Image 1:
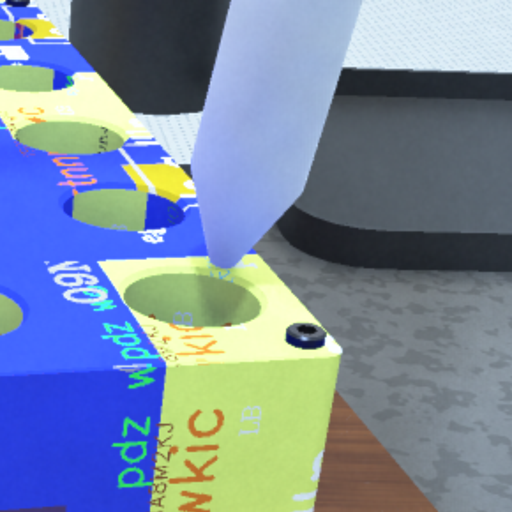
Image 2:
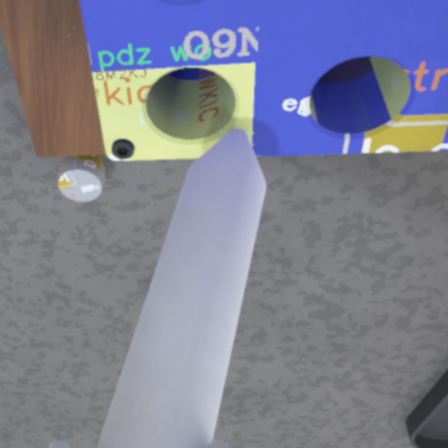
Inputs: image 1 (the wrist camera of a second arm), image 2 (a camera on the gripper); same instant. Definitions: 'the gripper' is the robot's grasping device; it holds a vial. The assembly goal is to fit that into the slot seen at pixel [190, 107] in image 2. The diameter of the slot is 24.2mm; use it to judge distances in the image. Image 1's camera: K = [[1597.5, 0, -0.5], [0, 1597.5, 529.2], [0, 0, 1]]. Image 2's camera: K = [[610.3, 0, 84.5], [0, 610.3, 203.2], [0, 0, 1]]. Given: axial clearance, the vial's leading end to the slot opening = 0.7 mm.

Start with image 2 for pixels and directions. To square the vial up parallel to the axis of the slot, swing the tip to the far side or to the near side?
far side
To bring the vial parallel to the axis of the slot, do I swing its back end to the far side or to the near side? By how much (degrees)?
3° to the near side
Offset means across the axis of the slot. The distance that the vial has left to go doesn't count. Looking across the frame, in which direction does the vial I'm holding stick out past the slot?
To the right.
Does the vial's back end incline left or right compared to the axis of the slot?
left
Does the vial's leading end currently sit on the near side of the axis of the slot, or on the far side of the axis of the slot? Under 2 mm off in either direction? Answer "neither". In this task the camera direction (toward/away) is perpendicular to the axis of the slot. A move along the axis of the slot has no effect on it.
far side
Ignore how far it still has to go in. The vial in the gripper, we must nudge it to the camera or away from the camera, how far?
To the camera, 10.0 mm.
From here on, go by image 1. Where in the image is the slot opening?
(192, 295)
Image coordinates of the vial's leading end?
(222, 260)
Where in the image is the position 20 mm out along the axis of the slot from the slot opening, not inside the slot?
(206, 186)
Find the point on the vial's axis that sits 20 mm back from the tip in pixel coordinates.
(249, 165)
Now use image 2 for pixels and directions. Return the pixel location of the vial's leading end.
(238, 135)
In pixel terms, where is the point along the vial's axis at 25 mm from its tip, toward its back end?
(220, 201)
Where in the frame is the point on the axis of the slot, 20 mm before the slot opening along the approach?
(188, 155)
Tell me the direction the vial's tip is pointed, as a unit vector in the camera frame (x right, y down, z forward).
[0.33, -0.73, 0.60]
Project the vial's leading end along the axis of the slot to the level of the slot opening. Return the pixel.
(238, 134)
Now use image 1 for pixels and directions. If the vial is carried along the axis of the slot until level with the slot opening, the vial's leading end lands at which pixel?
(222, 264)
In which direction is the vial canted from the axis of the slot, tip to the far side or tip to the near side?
far side
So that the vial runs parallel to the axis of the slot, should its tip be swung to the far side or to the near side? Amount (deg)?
10° to the near side
